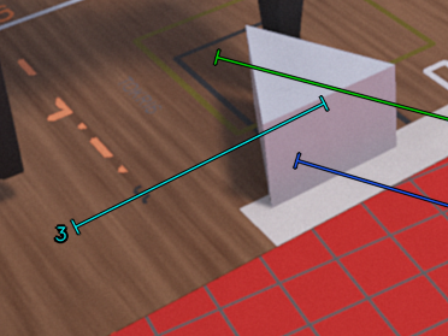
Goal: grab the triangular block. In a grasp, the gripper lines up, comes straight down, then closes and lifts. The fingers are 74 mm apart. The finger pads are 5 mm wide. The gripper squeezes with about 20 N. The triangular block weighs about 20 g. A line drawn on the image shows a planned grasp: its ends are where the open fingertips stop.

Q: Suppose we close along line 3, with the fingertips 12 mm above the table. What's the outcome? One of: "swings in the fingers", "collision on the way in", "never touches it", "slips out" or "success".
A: collision on the way in
